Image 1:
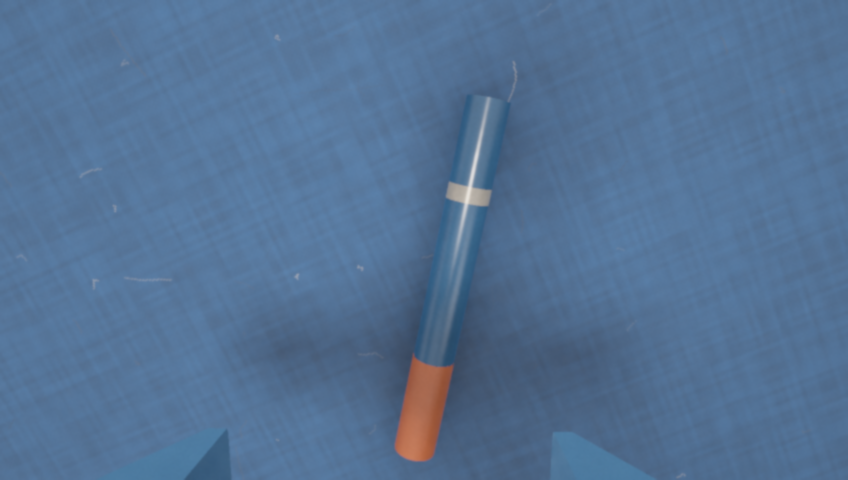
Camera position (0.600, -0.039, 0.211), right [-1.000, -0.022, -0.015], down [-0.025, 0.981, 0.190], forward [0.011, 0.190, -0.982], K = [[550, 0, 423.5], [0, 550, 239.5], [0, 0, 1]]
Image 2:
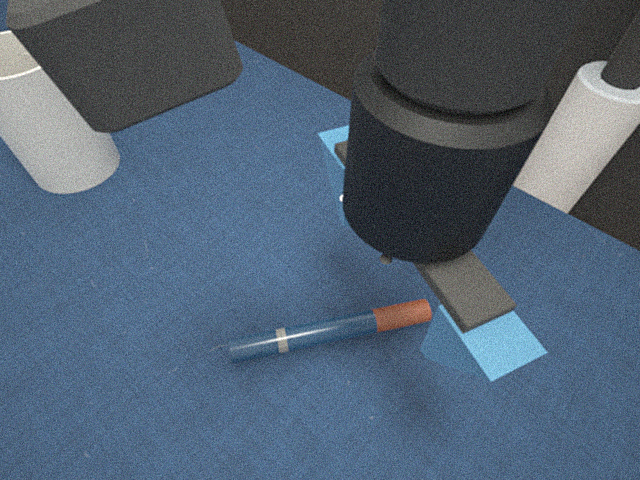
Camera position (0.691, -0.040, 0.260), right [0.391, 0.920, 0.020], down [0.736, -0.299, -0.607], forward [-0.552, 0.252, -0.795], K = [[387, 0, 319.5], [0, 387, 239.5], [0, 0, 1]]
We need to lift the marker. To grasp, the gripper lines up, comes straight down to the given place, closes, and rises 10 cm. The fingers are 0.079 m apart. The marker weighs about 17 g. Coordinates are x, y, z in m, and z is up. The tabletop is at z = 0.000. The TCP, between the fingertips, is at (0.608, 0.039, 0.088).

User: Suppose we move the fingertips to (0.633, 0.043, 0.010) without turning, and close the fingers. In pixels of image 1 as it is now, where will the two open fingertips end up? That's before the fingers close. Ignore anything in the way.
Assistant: (240, 346) and (444, 348)

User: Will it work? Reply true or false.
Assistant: false

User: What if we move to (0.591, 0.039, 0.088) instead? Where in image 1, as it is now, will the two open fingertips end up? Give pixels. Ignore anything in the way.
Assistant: (299, 458) and (622, 462)

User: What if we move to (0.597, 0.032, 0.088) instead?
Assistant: (273, 431) and (598, 435)

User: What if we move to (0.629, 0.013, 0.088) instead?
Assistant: (137, 355) and (469, 358)

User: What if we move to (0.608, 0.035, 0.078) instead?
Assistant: (243, 417) and (543, 421)

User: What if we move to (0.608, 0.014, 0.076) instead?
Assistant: (242, 339) and (547, 342)

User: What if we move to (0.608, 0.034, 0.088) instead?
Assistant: (228, 435) and (552, 439)
